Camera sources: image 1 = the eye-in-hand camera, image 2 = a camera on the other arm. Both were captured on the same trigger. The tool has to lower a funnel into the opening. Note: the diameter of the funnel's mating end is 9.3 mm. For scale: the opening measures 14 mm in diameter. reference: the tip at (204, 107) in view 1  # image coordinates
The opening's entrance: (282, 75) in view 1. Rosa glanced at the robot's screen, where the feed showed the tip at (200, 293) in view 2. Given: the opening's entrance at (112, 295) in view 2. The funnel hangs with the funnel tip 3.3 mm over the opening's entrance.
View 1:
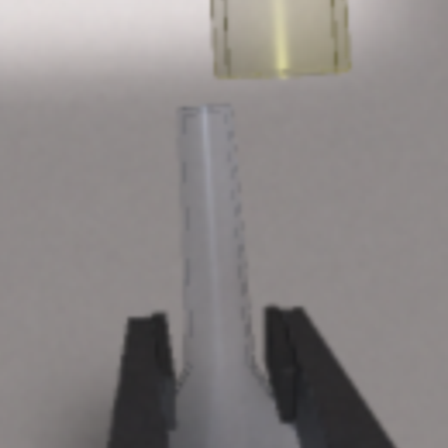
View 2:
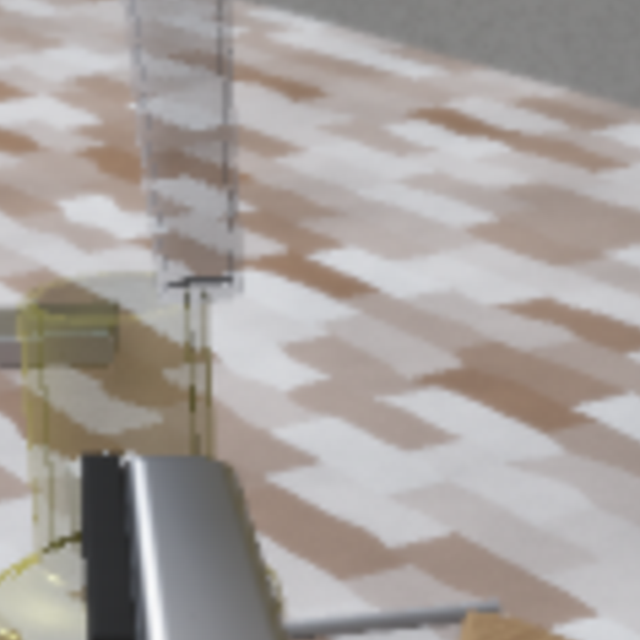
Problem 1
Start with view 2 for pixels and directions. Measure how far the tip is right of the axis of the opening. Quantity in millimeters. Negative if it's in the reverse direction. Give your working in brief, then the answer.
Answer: Tip at (200, 293), opening at (112, 295)
Gap along the axis ≈ 3.3 mm
Pushed straight in, it lands at (202, 330)
Its miss has a component of 87.8 px right
Scale that way ≈ 11.26 px/mm
Offset = 87.8 / 11.26 = 7.8 mm
=> 7.8

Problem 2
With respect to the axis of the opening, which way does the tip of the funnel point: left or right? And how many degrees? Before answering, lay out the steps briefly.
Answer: Tip at (200, 293)
20 mm back along its center line: (181, 63)
If it were straight, that would be at (188, 64)
The difference has a component of 7.2 px left
At about 11.95 px/mm, that's 7.2 / 11.95 = 0.6 mm
Its back end leans asin(0.6 / 20) = 2° that way, so its tip points right
=> Right, 2°

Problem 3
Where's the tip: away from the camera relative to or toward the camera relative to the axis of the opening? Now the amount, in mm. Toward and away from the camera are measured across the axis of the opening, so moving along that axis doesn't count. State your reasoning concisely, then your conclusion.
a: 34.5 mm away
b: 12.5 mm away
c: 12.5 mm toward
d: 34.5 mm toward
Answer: View 2: tip at (200, 293), opening at (112, 295)
View 1: tip at (204, 107), opening at (282, 75)
Let g be the gap along the axis, d the offset away from view 2's camera, and s the offset to the right in view 2
s ≈ 7.8 mm
In view 2 it looks -0.3 mm out along the axis: 0.96 g + 0.28 d = -0.3
In view 1 it looks -10.7 mm across the axis (right is positive): 0.98 d + 0.2 s = -10.7
Solving: g = 3.3 mm, d = -12.5 mm
=> c

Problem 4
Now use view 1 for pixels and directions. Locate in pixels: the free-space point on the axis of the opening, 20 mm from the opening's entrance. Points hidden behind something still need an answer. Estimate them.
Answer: (290, 234)

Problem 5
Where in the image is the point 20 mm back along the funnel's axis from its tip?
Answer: (213, 256)

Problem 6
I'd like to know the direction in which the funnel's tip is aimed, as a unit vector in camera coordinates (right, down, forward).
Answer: [-0.06, -0.99, 0.09]

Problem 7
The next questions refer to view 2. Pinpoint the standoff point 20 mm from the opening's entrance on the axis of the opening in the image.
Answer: (98, 78)

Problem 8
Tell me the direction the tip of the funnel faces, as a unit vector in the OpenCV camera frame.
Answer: [0.10, 0.94, 0.33]

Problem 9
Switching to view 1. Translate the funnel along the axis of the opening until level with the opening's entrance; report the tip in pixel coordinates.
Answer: (202, 82)

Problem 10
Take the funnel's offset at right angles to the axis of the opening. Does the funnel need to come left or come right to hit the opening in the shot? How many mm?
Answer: Right, 10.4 mm
